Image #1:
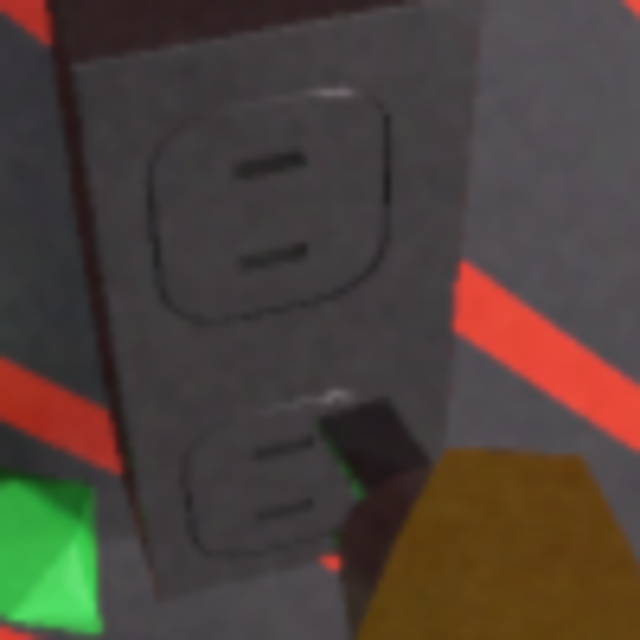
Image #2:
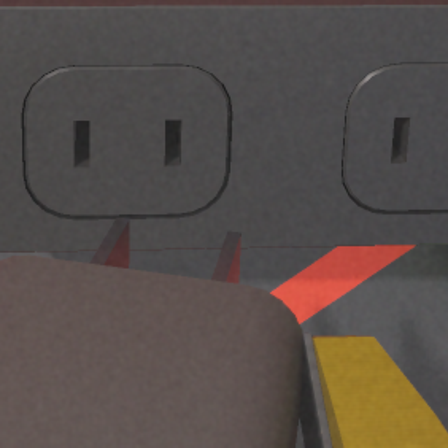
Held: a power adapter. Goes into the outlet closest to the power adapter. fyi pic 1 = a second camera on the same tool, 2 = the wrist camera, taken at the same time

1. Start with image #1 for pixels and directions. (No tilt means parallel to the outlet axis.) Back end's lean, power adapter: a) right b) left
a
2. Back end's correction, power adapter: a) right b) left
b
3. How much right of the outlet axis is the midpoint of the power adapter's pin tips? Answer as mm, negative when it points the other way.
-1.3
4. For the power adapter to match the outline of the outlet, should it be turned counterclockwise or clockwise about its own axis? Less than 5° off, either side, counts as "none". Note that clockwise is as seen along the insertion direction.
none
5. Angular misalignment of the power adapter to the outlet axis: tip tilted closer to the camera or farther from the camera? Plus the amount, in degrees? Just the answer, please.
farther, 15°
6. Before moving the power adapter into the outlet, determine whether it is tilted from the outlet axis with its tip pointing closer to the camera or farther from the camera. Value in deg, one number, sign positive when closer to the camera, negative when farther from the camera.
-15
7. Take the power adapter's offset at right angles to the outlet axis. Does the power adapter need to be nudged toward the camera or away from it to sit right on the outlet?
Toward it
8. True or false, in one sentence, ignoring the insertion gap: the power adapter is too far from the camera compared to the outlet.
True, it is too far from the camera.
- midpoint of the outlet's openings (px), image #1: [272, 212]
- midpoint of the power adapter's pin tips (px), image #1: [358, 469]
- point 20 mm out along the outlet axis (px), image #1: [335, 374]
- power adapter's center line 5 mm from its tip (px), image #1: [379, 503]
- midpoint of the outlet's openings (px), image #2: [127, 143]
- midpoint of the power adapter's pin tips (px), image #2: [178, 248]
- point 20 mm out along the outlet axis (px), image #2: [132, 217]
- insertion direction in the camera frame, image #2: [-0.06, -0.27, 0.96]
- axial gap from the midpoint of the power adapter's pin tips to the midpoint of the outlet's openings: 26.9 mm
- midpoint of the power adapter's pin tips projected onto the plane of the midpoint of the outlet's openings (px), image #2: [162, 144]
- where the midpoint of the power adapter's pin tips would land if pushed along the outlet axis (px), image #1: [271, 248]
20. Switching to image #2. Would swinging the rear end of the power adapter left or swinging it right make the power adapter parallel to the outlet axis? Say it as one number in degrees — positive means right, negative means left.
16
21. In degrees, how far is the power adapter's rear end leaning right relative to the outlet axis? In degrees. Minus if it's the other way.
-16
